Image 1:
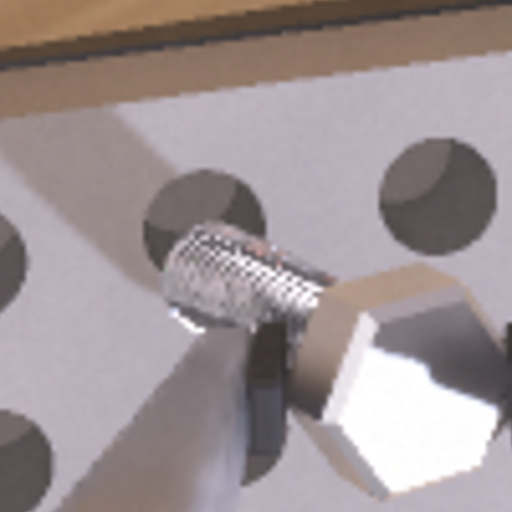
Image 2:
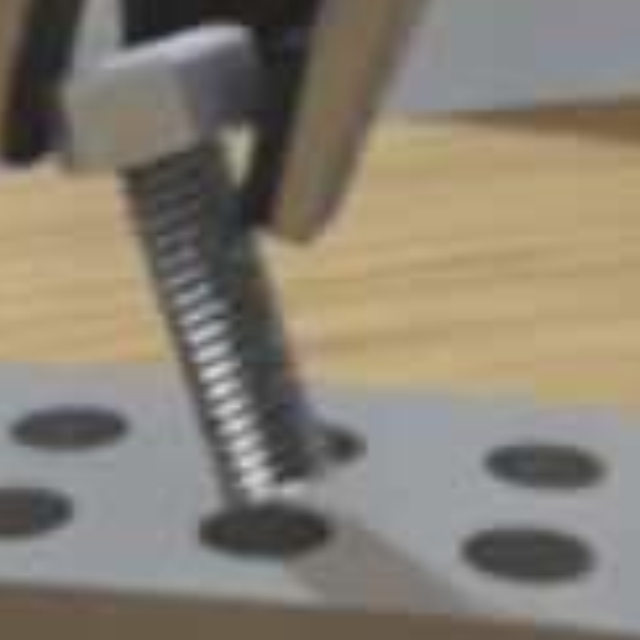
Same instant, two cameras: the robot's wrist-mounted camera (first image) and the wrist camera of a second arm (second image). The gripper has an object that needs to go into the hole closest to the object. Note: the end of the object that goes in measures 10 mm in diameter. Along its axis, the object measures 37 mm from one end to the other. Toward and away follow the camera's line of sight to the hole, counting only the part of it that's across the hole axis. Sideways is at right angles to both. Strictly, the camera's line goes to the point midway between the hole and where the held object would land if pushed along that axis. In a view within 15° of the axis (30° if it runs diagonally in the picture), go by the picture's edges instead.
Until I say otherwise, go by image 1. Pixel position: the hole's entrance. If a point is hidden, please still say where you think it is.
(204, 229)
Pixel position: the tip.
(208, 273)
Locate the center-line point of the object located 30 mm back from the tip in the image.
(378, 368)
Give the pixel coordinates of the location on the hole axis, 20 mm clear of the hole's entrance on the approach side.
(231, 290)
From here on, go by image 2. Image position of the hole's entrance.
(264, 531)
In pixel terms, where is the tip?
(276, 486)
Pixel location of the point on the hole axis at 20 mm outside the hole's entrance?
(272, 297)
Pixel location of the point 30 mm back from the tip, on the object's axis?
(166, 143)
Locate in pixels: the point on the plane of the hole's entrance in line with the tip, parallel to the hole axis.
(276, 515)
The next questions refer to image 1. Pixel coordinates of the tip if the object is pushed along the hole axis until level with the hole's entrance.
(205, 266)
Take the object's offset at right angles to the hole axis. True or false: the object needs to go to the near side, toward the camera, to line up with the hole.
True
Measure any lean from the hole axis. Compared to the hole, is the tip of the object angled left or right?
Left.
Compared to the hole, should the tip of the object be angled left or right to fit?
Right.
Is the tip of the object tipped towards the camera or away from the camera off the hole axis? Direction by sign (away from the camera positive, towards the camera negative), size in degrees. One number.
-8
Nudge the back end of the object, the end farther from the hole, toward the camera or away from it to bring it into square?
Toward the camera
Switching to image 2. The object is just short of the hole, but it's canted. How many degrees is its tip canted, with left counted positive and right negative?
-19°
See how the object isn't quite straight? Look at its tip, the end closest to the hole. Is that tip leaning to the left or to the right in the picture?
Right
